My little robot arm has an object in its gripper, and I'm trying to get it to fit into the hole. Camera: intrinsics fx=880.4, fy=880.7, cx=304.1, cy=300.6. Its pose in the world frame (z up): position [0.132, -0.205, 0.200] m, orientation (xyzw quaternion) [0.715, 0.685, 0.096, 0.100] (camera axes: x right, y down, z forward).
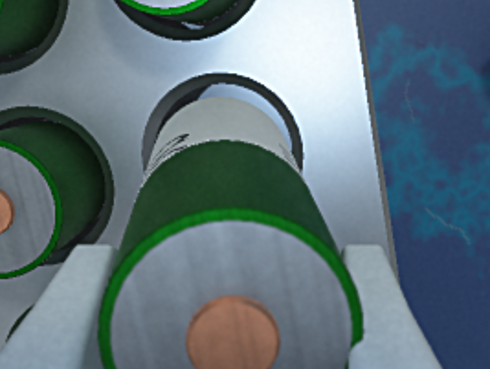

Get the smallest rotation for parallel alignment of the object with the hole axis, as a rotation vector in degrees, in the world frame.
[6, -4, 0]

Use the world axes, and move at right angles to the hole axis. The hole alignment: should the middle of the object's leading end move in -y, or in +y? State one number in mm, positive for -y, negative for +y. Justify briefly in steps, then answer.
Move right ≈ -1.1 mm, along [0.04, 1.00, 0.00]
Move down in the image ≈ 0.0 mm, along [1.00, -0.04, 0.00]
y: -1.1 × 1.0 + 0.0 × -0.04 = -1.1 mm
=> 1.1

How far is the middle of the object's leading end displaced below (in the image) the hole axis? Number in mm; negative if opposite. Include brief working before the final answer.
Tip at (221, 166), hole at (222, 155)
Gap along the axis ≈ 13.3 mm
Pushed straight in, it lands at (228, 156)
Its miss has a component of 0.2 px down in the image
Scale that way ≈ 6.01 px/mm
Offset = 0.2 / 6.01 = 0.0 mm
=> 0.0

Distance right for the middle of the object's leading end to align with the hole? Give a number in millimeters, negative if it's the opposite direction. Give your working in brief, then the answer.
Tip at (221, 166), hole at (222, 155)
Gap along the axis ≈ 13.3 mm
Pushed straight in, it lands at (228, 156)
Its miss has a component of 6.4 px right
Scale that way ≈ 5.97 px/mm
Offset = 6.4 / 5.97 = 1.1 mm
=> -1.1

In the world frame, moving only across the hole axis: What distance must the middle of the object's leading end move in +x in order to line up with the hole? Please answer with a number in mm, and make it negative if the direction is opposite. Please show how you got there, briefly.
Move right ≈ -1.1 mm, along [0.04, 1.00, 0.00]
Move down in the image ≈ 0.0 mm, along [1.00, -0.04, 0.00]
x: -1.1 × 0.04 + 0.0 × 1.0 = 0.0 mm
=> 0.0

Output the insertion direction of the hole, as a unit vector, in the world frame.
[0.00, 0.00, -1.00]

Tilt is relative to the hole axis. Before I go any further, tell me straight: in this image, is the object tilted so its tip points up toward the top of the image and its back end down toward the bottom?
Yes

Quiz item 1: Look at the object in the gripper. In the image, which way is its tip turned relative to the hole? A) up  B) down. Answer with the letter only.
A

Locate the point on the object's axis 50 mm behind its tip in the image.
(227, 262)

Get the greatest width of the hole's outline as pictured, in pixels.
142 px

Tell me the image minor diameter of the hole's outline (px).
137 px

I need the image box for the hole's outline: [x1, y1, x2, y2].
[153, 84, 292, 224]

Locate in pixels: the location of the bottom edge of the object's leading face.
(223, 232)

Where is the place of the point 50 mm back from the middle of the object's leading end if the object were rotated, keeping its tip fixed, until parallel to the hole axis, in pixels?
(175, 230)

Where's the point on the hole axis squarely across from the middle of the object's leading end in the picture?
(214, 165)
